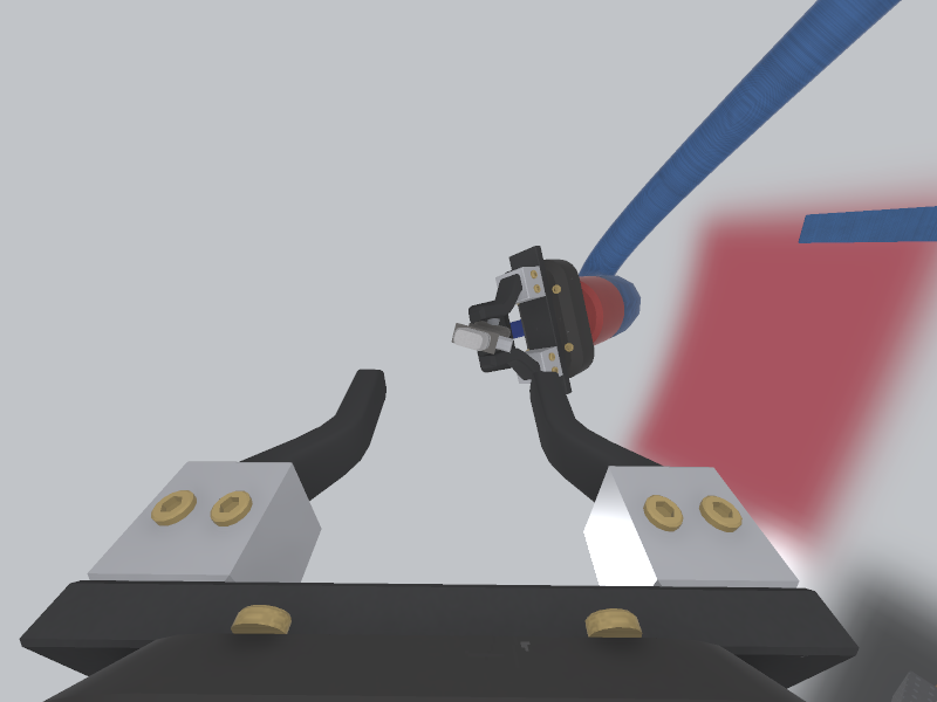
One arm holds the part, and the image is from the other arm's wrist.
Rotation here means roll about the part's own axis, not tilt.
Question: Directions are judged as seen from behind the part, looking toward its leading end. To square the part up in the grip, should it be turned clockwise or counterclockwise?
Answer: Clockwise

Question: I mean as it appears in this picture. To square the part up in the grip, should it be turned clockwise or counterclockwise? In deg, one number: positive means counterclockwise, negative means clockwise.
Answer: 27

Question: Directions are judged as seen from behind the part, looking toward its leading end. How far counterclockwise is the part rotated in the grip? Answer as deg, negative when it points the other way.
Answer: 27
